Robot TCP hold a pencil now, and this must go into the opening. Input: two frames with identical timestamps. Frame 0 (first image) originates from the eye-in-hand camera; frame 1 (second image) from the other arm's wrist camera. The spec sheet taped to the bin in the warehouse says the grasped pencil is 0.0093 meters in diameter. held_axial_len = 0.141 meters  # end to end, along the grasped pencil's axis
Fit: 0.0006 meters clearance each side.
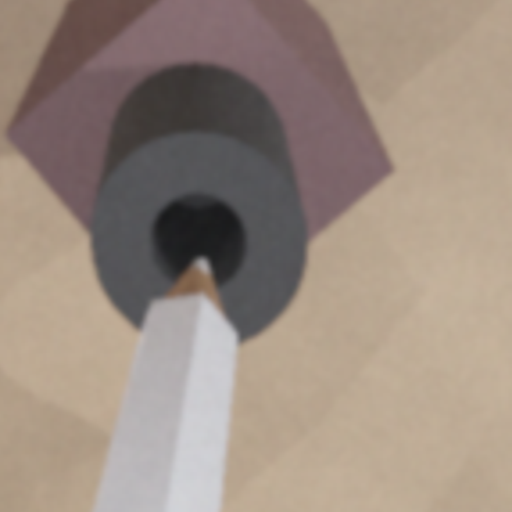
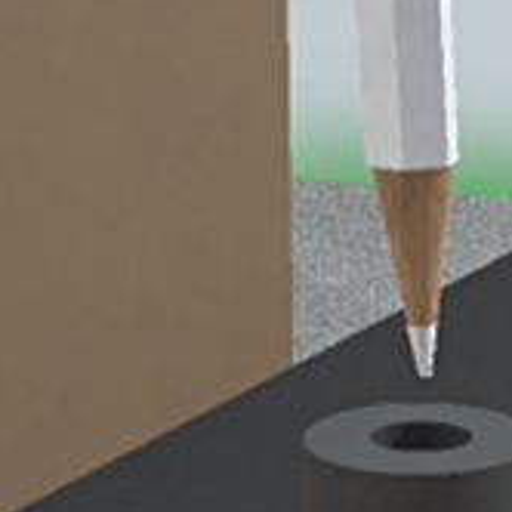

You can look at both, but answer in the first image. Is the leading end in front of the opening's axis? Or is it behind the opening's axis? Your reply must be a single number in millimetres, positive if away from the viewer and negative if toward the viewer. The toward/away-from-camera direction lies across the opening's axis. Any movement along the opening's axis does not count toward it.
+0.2
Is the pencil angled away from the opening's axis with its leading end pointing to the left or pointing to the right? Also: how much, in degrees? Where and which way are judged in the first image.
3.6° right
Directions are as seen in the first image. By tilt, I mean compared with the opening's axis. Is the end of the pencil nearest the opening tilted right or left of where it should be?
right
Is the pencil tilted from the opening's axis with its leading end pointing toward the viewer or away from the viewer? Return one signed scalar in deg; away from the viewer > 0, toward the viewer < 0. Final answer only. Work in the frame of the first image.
-0.2
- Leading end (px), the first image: (200, 263)
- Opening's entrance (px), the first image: (198, 242)
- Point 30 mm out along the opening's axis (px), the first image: (199, 344)
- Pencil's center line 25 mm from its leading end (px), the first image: (184, 353)
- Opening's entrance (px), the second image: (421, 436)
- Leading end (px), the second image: (424, 375)
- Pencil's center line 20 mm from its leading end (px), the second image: (413, 184)
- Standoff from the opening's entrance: 6.7 mm
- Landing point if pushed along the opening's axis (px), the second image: (424, 436)
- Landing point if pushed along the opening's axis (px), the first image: (200, 243)
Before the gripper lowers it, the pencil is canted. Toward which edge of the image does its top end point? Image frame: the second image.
Left
